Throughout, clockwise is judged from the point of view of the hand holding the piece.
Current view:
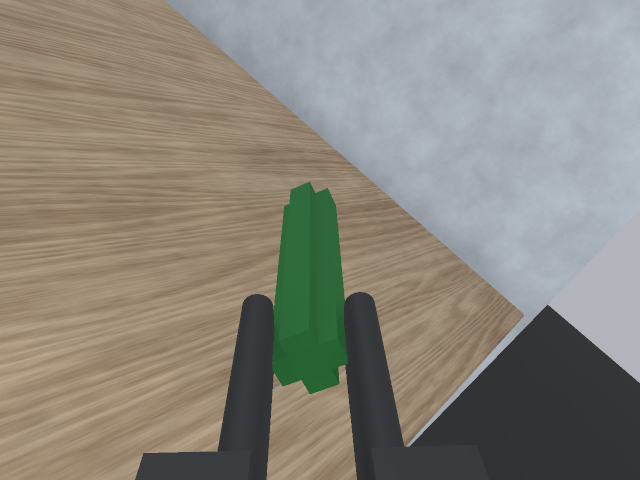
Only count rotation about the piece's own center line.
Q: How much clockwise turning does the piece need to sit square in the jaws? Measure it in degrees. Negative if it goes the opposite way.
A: 24
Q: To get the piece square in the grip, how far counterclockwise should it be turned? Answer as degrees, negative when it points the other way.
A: -24
